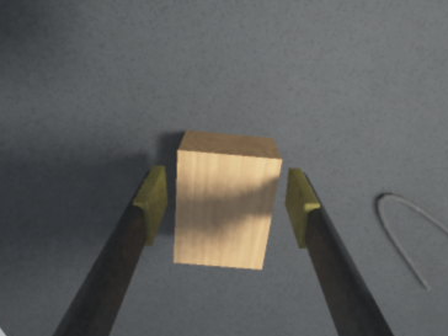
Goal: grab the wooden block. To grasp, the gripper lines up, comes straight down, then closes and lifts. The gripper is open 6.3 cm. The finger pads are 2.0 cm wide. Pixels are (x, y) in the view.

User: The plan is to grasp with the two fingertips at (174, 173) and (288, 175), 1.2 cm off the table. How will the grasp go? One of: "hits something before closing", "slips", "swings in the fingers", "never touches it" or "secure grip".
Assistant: secure grip
